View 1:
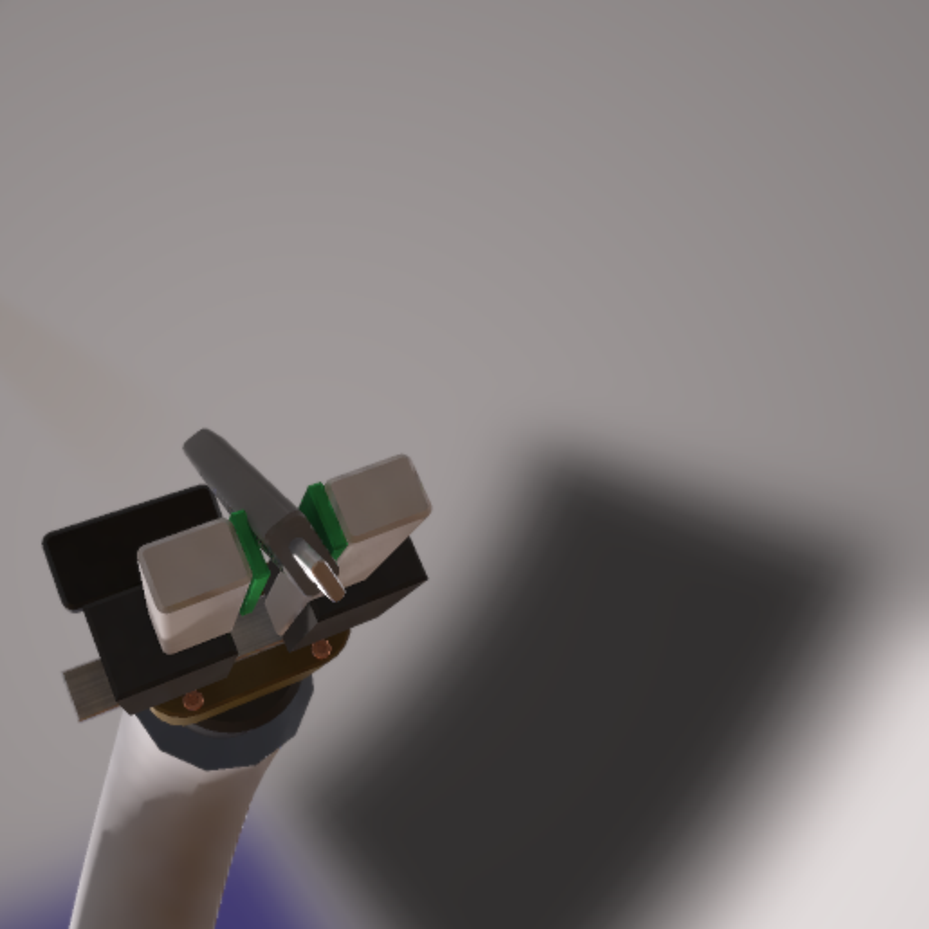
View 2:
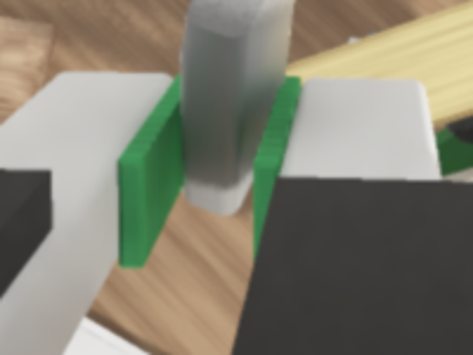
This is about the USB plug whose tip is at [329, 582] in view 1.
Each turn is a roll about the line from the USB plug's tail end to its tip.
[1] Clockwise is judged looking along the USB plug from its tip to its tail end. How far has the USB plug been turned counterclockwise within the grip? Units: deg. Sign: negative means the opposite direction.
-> +19
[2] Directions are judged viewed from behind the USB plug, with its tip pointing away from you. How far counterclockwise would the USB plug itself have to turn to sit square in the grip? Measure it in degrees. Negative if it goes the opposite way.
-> +19
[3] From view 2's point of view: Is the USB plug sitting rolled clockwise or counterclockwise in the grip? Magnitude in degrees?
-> clockwise, 19 degrees
